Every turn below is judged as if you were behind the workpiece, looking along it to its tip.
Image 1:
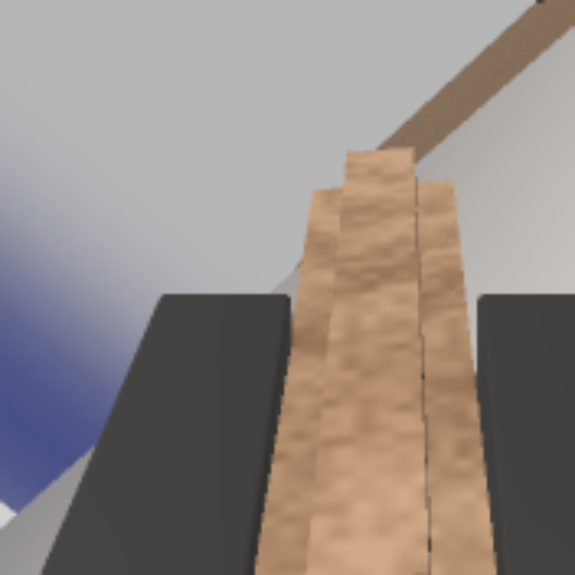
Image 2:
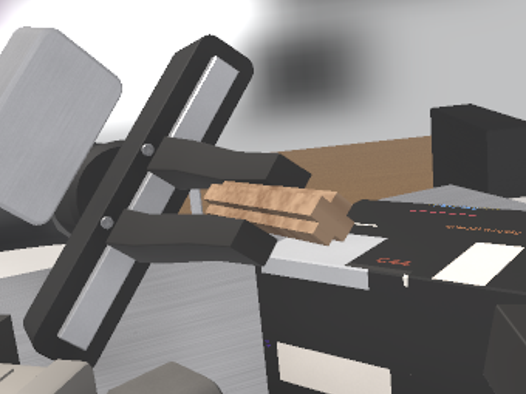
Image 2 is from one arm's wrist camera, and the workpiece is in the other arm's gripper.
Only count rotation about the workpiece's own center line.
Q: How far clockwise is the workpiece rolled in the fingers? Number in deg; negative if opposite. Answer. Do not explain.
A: -4
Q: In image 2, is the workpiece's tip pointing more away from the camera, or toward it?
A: Toward
